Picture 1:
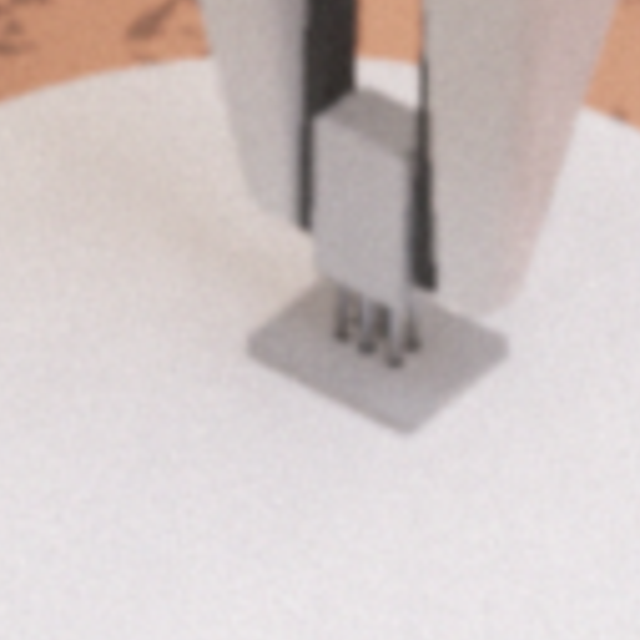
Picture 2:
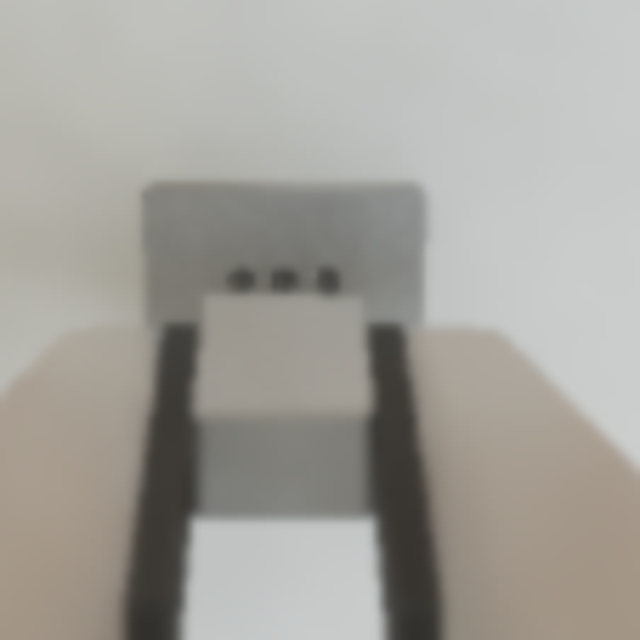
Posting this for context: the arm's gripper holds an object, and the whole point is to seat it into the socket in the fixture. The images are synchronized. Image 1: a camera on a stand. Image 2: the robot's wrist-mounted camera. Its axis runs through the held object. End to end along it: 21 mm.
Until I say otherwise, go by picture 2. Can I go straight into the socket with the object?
Yes. It's lined up and straight, so guide it straight in.
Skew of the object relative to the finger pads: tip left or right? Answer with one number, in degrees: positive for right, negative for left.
+0.1
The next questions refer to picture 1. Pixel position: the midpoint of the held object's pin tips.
(377, 338)
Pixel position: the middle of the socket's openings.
(377, 340)
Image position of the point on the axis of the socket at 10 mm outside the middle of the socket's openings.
(381, 238)
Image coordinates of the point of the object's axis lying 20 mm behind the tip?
(384, 131)
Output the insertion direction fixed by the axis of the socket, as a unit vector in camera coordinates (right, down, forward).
[-0.01, 0.85, 0.52]
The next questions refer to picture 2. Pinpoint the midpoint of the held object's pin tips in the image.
(283, 301)
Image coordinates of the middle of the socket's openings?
(284, 300)
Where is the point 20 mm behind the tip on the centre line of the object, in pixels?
(283, 458)
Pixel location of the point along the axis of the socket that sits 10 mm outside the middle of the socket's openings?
(284, 371)
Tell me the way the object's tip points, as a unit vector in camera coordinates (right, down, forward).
[0.00, -0.35, 0.94]
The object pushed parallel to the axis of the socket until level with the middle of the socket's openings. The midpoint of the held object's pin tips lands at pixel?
(283, 300)
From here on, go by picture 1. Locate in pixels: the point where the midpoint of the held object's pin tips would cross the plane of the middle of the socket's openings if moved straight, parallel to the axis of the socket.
(377, 339)
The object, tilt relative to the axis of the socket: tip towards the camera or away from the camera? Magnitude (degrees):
towards, 0.1°
